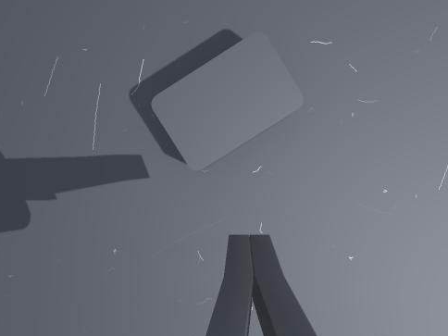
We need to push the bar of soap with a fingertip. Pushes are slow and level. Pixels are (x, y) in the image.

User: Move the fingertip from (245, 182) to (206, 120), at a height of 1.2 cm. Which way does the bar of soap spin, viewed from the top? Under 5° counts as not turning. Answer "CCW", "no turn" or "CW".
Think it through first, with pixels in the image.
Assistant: In the image, it goes mostly up.
The center of mass is at (227, 106).
The push's line passes left of the center of mass.
Pushing up, left of the center of mass, turns it clockwise.
Answer: CW
